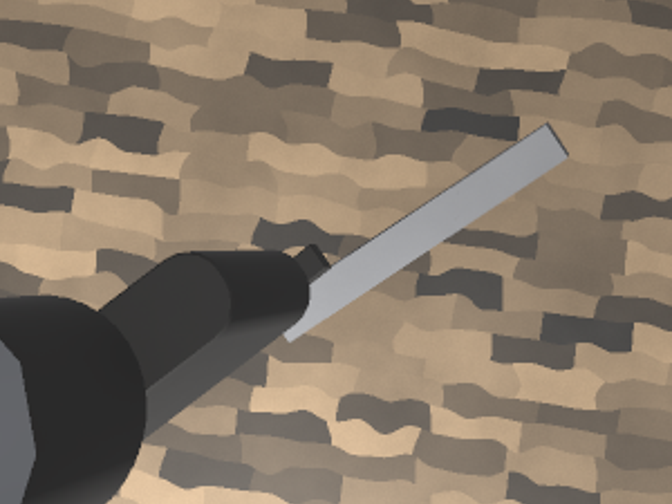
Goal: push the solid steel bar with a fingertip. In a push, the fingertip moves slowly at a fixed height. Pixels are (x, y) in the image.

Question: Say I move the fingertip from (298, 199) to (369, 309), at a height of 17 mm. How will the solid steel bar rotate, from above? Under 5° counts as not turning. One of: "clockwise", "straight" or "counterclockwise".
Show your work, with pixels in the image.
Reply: In the image, it goes mostly down.
The center of mass is at (422, 228).
The push's line passes left of the center of mass.
Pushing down, left of the center of mass, turns it counterclockwise.
Answer: counterclockwise
